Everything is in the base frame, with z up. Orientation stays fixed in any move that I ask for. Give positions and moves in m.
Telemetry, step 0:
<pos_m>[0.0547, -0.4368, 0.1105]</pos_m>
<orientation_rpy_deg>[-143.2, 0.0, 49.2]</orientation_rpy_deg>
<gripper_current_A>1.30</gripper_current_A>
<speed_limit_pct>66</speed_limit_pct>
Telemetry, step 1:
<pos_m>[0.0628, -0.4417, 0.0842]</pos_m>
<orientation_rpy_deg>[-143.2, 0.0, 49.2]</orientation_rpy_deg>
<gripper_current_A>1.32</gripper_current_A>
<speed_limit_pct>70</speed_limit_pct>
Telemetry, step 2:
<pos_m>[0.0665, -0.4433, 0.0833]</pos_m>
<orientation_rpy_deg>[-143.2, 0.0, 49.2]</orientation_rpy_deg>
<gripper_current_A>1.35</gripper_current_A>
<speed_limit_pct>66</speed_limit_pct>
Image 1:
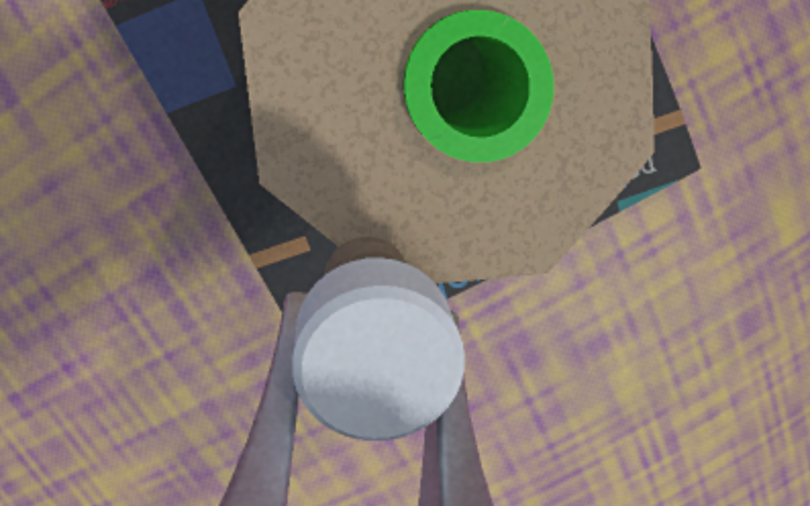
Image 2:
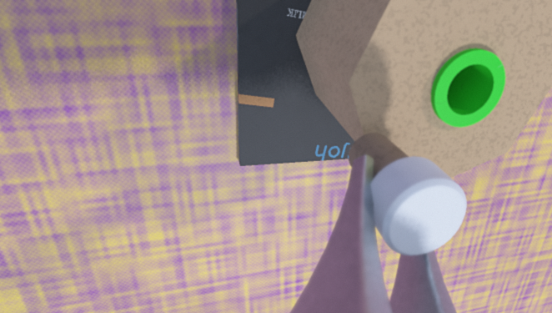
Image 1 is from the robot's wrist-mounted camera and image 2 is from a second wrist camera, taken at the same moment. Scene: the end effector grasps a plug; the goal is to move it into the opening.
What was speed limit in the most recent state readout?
66%
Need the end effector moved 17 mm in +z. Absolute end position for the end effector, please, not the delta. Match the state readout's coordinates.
[0.0665, -0.4433, 0.1003]
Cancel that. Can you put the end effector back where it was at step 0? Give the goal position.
[0.0547, -0.4368, 0.1105]
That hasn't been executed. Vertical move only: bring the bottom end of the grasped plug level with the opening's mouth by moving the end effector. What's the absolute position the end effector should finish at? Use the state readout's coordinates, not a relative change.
[0.0665, -0.4433, 0.0831]
